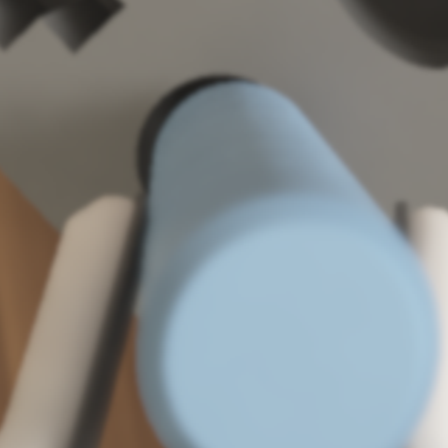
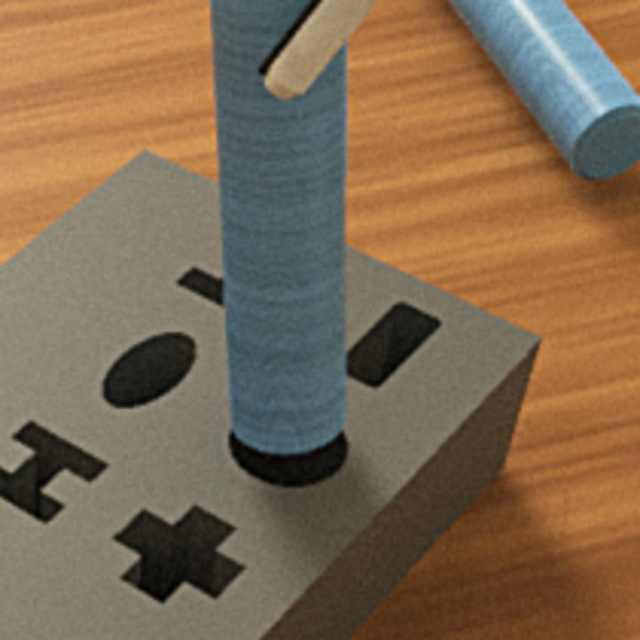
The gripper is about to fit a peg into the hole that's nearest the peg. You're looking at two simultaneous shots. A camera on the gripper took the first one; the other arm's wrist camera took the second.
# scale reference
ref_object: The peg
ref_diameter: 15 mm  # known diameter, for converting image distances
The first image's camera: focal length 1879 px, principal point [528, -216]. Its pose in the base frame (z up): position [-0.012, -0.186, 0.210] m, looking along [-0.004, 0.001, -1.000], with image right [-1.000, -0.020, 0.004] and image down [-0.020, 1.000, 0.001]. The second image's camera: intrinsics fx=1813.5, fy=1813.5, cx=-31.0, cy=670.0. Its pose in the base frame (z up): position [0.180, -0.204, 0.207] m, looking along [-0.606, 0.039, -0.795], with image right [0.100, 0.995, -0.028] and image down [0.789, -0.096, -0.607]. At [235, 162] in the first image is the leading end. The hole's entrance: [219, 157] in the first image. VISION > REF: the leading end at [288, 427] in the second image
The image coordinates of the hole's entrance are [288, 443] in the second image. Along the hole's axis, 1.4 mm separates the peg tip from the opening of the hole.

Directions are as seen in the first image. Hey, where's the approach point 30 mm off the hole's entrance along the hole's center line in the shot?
[157, 234]
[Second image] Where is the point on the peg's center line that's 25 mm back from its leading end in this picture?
[284, 260]
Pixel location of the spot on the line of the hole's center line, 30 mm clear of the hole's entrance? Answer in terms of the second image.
[316, 265]
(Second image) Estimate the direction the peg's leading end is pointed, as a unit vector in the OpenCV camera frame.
[0.14, 0.73, 0.67]
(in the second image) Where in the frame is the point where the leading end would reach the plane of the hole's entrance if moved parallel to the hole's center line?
[286, 434]
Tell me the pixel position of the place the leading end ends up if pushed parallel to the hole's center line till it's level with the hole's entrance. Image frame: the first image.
[237, 159]
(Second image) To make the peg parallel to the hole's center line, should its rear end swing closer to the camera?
Yes
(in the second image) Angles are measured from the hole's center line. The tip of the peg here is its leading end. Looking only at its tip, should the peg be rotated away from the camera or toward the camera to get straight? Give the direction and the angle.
Away from the camera, 8°
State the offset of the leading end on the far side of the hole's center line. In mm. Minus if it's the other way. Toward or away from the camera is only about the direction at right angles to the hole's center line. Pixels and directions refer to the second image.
1.7
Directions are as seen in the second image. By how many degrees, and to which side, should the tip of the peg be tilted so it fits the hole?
8° to the left
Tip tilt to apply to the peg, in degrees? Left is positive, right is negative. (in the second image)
+8°
